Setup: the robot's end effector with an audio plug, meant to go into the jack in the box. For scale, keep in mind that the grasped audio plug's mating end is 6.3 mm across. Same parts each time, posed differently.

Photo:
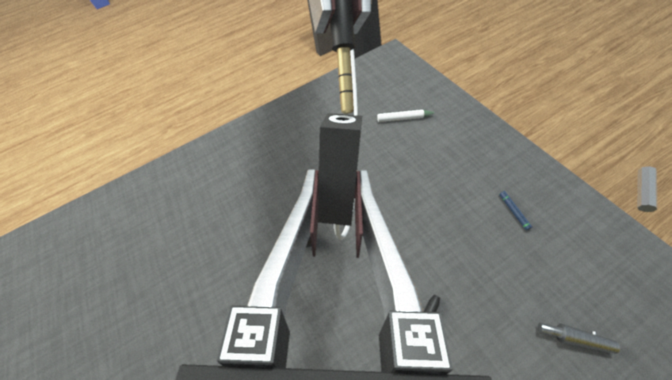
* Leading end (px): x=347, y=113

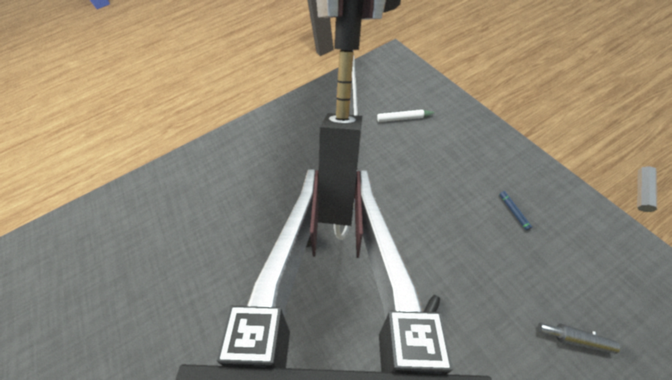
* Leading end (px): x=342, y=118

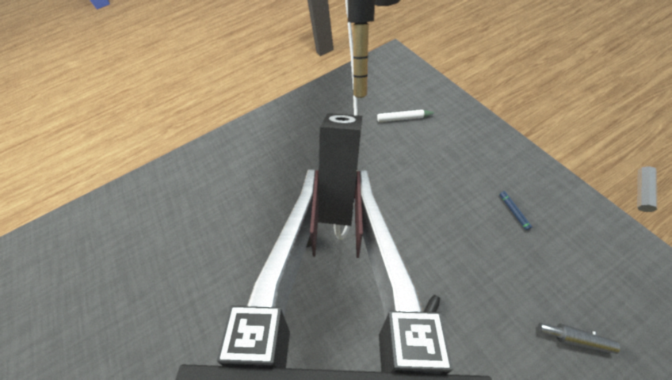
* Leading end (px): x=360, y=96

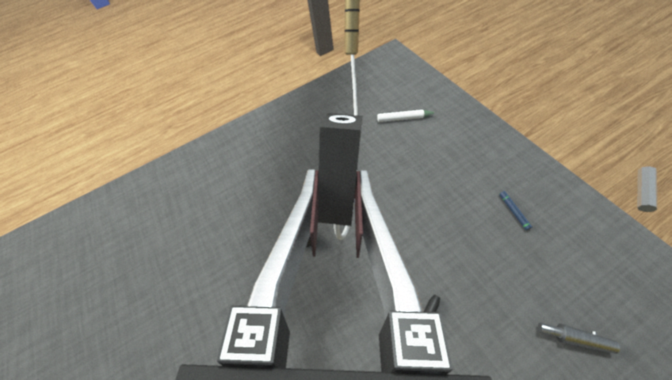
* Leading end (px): x=351, y=54

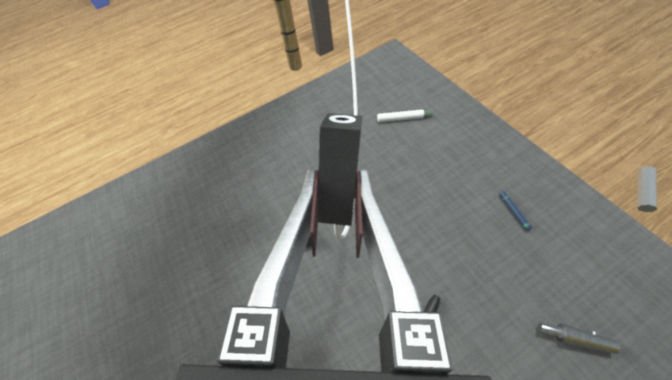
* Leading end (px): x=296, y=68

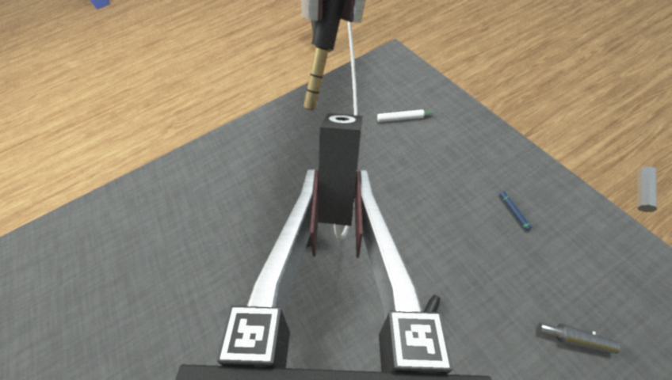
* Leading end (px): x=309, y=109

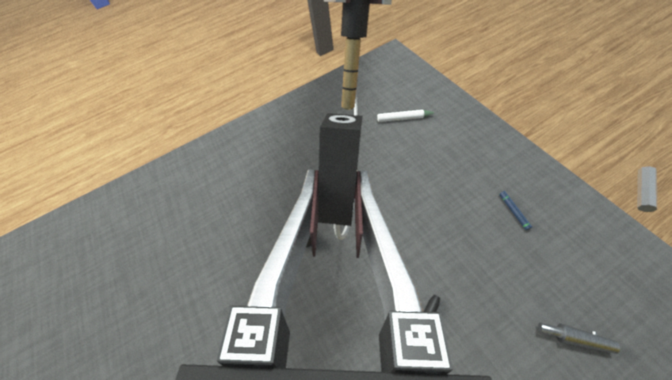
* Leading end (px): x=348, y=108

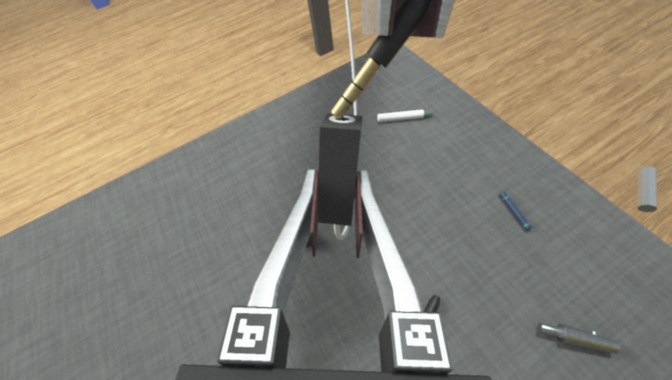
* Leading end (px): x=335, y=116
